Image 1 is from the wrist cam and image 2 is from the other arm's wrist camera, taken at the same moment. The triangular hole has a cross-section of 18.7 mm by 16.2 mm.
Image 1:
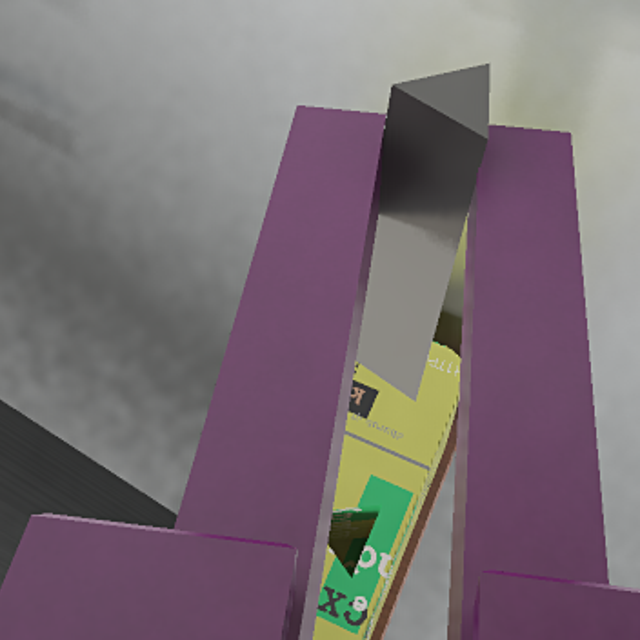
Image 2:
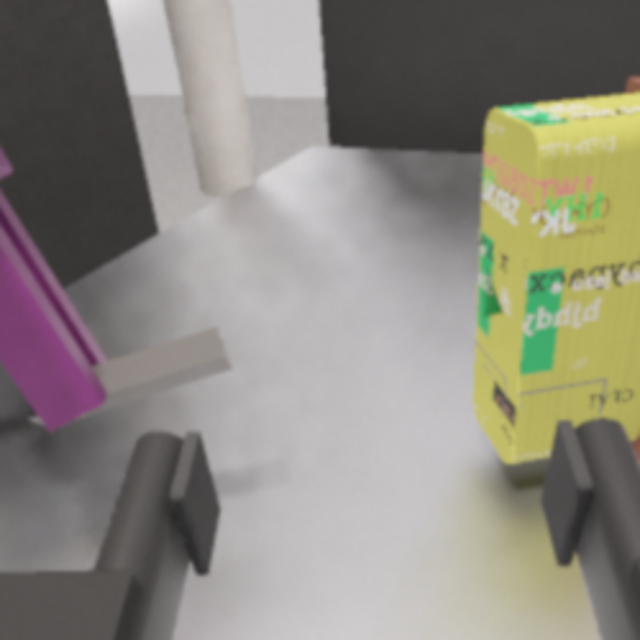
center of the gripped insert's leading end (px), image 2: [225, 350]
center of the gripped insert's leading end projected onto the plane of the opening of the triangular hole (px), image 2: [486, 310]
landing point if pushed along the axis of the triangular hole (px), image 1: [369, 514]
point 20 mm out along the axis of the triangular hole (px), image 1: [349, 505]
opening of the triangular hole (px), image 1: [346, 531]
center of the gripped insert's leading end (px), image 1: [393, 360]
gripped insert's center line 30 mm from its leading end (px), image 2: [136, 379]
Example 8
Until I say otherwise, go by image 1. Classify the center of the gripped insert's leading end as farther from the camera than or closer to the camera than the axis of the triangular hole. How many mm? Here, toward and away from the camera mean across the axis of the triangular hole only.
farther, 5 mm
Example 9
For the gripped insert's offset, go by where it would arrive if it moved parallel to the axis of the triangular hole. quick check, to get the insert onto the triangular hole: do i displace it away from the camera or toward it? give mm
toward the camera, 5 mm
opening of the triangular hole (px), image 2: [491, 299]
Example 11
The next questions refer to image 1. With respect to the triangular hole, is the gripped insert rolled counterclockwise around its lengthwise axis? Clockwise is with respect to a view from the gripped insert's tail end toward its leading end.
yes
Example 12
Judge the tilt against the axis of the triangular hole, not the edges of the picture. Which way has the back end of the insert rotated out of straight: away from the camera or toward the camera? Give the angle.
Away from the camera, 10°
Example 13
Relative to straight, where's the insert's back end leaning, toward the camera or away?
It's leaning away from the camera.
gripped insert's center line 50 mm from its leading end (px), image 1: [440, 163]
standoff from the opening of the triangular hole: 90 mm
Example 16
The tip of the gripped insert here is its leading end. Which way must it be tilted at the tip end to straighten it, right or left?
right
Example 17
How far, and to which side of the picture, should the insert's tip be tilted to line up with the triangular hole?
3° to the right
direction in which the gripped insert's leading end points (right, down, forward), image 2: [0.95, -0.31, 0.05]
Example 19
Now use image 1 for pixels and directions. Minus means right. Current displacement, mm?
-5 mm
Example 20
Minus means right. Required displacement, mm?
5 mm
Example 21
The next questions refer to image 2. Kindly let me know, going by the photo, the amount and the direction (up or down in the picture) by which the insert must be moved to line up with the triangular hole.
Up, 4 mm
